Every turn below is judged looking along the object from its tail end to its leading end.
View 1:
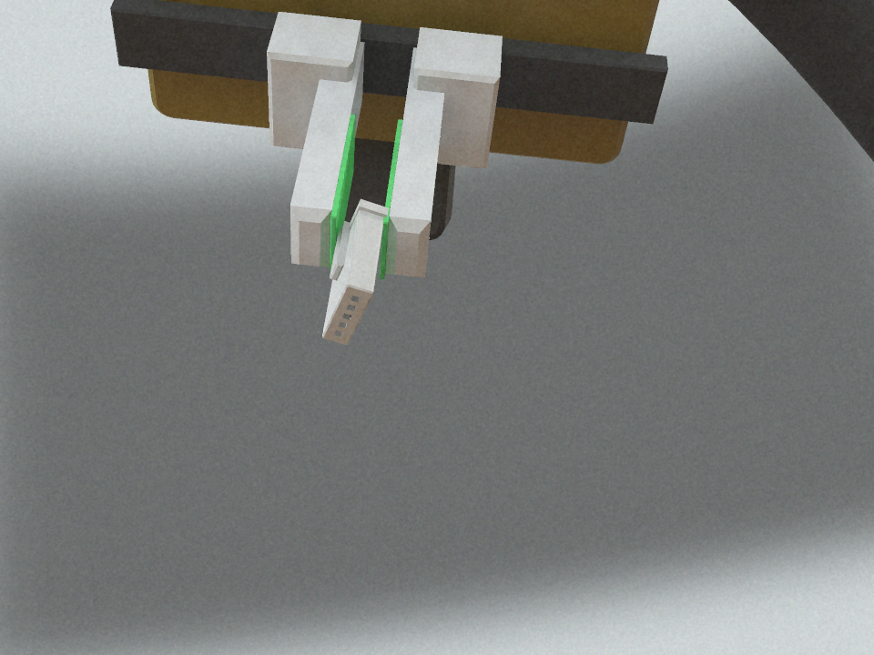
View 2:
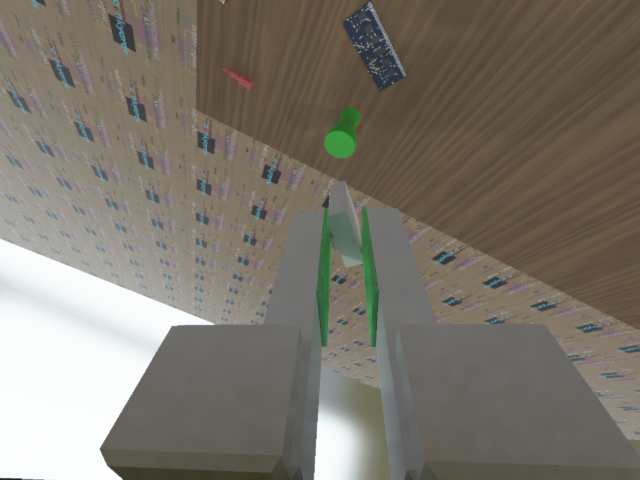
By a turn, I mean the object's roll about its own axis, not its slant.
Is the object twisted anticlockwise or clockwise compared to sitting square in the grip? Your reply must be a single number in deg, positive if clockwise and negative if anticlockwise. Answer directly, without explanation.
-16
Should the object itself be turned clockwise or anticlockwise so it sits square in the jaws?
clockwise
